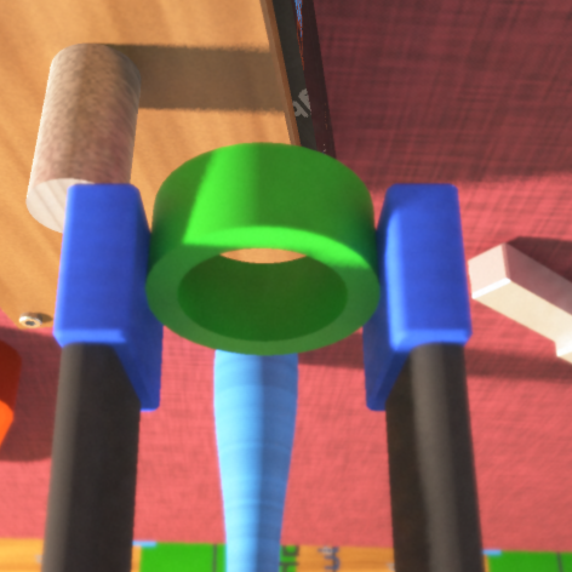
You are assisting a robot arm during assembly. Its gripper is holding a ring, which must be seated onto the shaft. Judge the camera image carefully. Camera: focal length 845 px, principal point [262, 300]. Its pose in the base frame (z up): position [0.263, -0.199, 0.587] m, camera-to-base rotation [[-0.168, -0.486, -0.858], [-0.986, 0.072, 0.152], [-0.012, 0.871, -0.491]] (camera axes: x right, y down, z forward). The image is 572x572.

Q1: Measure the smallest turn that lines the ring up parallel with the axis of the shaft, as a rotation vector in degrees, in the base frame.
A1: [-1, -3, 0]

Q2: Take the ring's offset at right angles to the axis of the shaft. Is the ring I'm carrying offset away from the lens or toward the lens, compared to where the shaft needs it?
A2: It's offset toward the lens.

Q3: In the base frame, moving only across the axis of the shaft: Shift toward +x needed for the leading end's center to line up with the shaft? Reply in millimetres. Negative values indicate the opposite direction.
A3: -4.9

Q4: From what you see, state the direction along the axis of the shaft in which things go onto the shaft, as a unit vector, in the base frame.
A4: [0.00, 0.00, -1.00]

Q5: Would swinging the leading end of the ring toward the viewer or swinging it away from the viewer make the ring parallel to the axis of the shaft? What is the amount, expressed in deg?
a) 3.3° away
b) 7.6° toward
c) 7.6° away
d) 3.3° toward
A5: d

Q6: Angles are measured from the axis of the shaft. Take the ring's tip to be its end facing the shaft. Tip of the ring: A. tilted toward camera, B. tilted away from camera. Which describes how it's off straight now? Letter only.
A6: B
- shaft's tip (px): [76, 209]
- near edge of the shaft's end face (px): [74, 179]
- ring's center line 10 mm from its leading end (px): [262, 289]
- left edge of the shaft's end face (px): [26, 204]
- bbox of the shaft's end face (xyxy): [26, 178, 126, 236]
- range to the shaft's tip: 11.1 cm
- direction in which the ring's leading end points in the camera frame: [0.01, -0.84, 0.54]

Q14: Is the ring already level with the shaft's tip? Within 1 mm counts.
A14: no
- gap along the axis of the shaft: 7.3 mm
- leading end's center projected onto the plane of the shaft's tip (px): [264, 166]
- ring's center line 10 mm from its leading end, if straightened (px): [262, 292]
